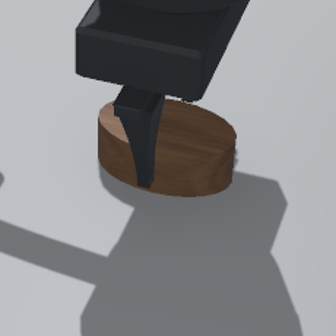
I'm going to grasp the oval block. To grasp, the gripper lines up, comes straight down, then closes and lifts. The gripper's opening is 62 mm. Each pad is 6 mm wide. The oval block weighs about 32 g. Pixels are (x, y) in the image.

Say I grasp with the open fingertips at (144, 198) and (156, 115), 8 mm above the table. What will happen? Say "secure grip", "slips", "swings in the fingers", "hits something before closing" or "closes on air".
secure grip
